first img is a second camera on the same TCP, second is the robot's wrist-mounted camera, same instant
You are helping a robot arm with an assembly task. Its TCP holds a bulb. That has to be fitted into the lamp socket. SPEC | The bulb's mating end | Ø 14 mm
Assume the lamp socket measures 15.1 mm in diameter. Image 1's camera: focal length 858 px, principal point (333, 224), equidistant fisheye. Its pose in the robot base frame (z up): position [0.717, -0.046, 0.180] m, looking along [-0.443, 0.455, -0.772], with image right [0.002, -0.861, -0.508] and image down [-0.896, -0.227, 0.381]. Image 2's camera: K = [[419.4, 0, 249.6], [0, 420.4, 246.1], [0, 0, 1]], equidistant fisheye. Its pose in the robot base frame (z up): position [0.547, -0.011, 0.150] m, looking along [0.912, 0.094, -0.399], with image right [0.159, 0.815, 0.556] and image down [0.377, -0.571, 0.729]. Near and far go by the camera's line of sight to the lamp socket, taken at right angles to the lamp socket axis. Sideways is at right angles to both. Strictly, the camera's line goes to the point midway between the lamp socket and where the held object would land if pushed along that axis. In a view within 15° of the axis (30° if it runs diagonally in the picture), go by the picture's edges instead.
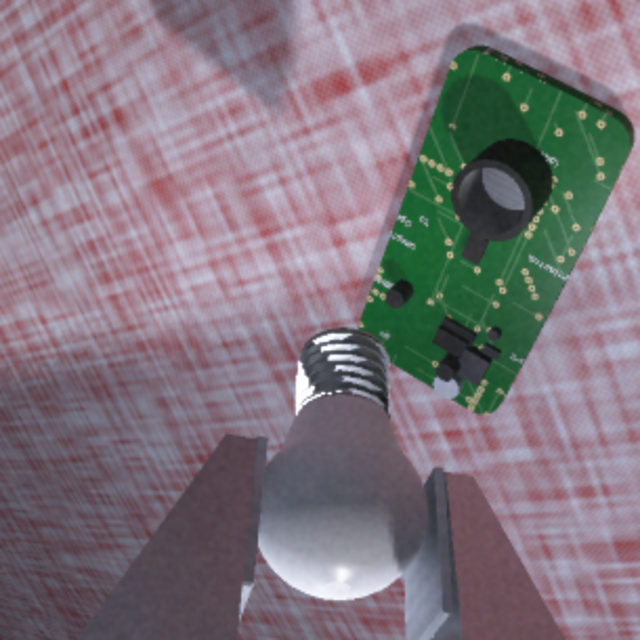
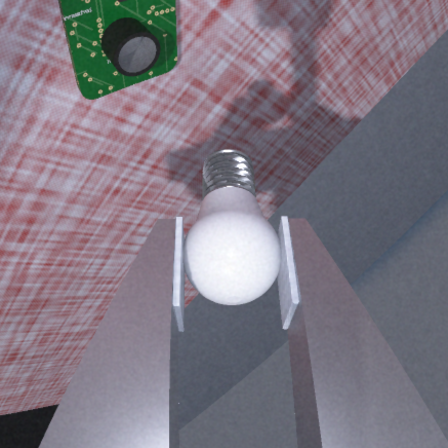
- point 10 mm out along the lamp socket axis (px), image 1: (473, 218)
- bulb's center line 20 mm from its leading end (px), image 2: (230, 224)
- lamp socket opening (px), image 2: (137, 54)
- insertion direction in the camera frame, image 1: [0.51, -0.38, 0.77]
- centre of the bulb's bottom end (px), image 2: (228, 165)
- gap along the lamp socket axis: 65.3 mm
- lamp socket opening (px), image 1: (491, 201)
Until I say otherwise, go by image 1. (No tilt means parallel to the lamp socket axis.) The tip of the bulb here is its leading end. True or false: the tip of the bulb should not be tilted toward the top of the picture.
True
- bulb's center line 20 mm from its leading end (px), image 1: (341, 460)
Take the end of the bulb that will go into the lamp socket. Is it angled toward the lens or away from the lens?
Away from the lens
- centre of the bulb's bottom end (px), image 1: (344, 357)
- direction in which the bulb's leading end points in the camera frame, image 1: [0.03, -0.60, 0.80]
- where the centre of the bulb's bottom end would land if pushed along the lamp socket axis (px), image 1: (496, 203)
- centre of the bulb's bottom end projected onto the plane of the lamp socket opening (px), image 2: (134, 56)
